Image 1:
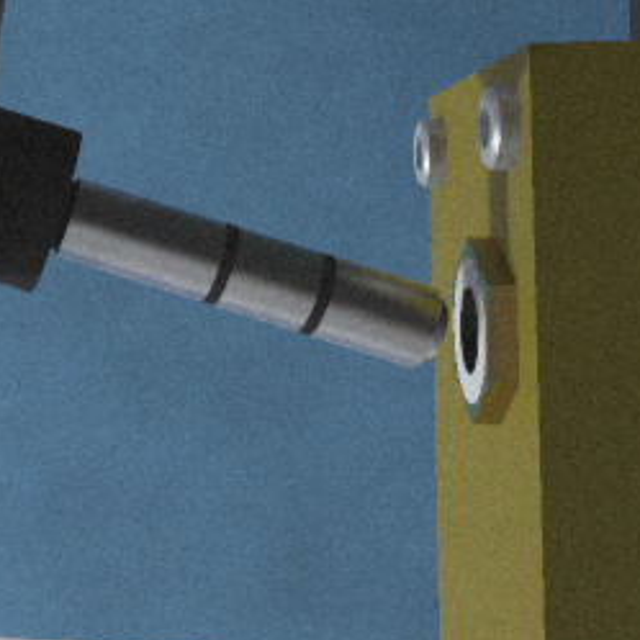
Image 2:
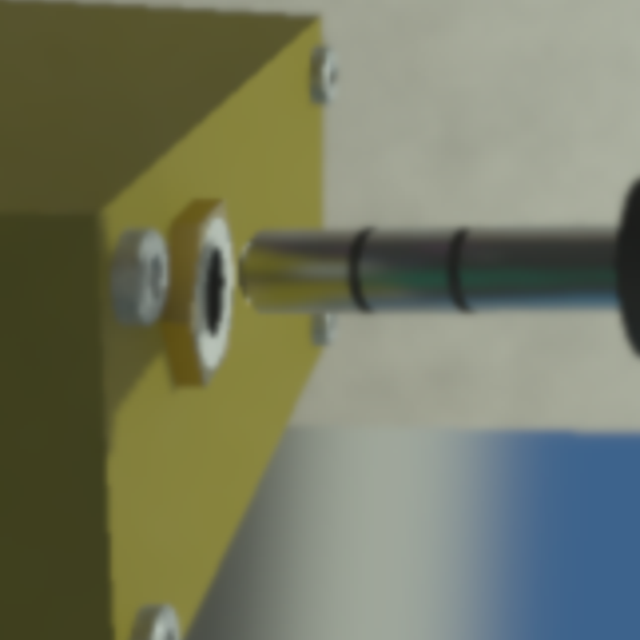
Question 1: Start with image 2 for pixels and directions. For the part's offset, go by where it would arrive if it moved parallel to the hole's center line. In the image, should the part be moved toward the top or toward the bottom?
Bottom
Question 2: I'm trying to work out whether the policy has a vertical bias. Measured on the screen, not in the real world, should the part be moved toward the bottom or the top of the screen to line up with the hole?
Bottom
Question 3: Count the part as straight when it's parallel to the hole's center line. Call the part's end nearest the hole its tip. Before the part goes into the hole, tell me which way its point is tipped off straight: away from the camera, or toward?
Away
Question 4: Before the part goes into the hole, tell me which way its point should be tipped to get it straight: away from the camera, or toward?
Toward
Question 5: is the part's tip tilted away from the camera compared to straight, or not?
yes
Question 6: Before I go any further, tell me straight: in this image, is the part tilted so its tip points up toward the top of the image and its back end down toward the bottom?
No
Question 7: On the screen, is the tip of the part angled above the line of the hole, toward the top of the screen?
No
